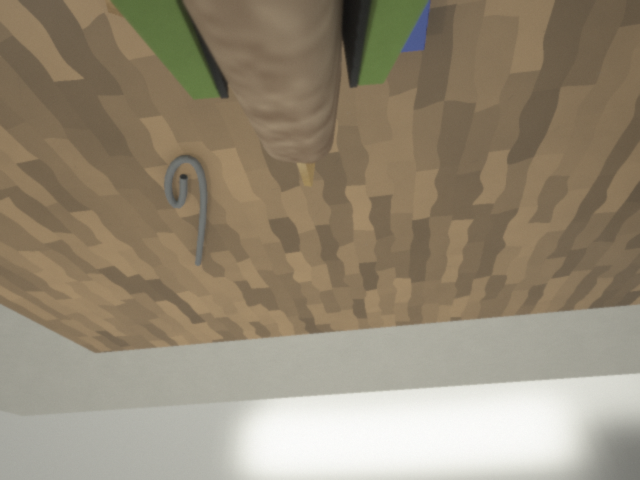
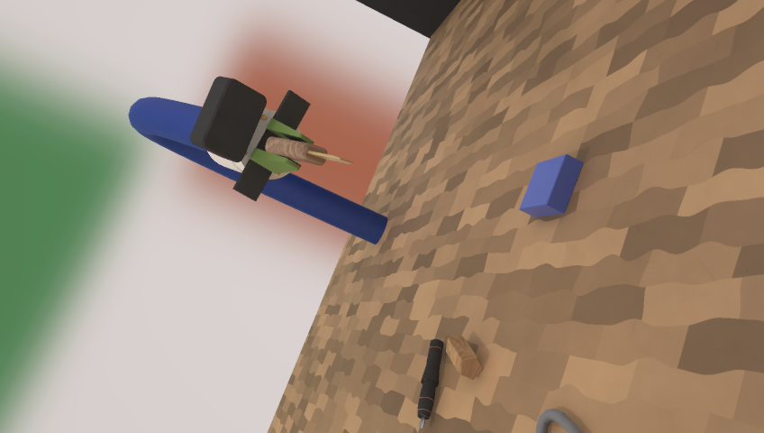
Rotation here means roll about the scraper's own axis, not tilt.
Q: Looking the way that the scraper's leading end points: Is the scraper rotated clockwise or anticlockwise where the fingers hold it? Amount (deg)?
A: 13° clockwise
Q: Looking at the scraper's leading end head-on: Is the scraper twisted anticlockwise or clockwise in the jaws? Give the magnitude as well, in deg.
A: 13° anticlockwise
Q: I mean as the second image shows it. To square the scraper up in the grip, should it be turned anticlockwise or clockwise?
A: clockwise
